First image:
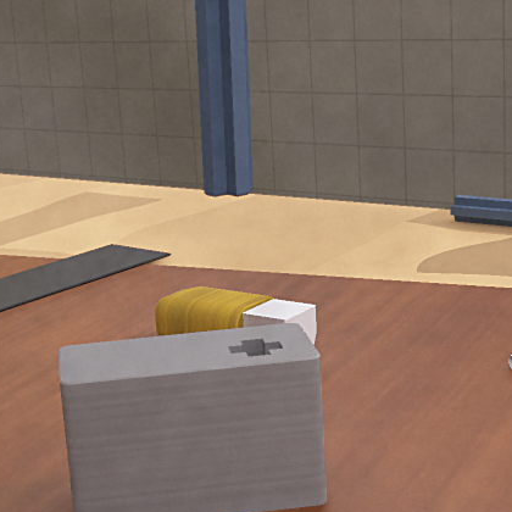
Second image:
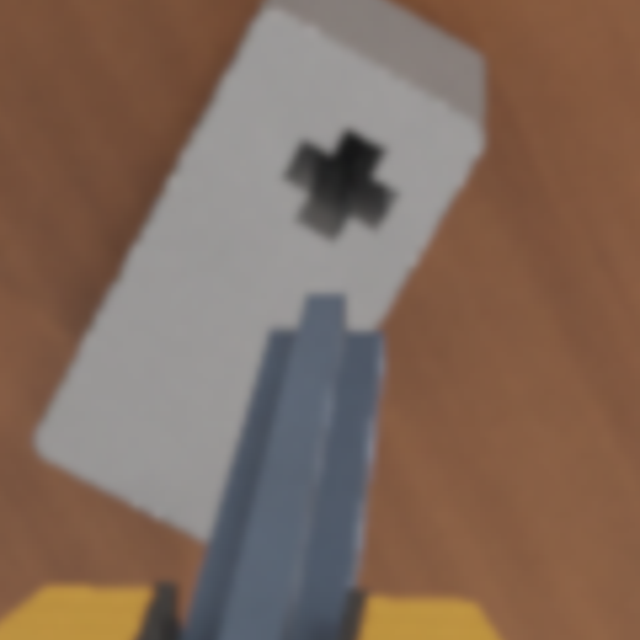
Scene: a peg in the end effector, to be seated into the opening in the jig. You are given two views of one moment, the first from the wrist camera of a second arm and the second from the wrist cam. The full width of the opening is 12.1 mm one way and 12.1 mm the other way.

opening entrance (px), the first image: (255, 347)
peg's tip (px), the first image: (228, 192)
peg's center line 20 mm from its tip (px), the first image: (225, 102)
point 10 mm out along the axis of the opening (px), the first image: (252, 306)
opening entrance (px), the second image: (340, 185)
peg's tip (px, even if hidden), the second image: (327, 346)
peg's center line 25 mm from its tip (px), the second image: (308, 437)
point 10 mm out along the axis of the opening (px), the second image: (334, 210)
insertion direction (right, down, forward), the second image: [0.03, -0.41, 0.91]
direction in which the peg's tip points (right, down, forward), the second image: [0.02, -0.39, 0.92]
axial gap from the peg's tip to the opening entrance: 37.6 mm
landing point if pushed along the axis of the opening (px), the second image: (352, 235)
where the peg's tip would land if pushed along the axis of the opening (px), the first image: (239, 354)

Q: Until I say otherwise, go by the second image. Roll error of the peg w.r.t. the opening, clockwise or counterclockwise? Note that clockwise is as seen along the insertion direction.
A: counterclockwise

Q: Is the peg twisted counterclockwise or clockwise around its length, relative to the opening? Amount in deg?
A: 29° counterclockwise

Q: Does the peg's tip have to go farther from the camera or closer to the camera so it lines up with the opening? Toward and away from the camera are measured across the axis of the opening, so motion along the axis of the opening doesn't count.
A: closer

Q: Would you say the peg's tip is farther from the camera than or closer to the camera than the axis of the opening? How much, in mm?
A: 5.1 mm farther

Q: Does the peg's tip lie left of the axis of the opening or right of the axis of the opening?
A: right

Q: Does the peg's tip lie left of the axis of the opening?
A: no

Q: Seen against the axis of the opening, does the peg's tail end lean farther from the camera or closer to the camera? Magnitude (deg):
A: 1° closer
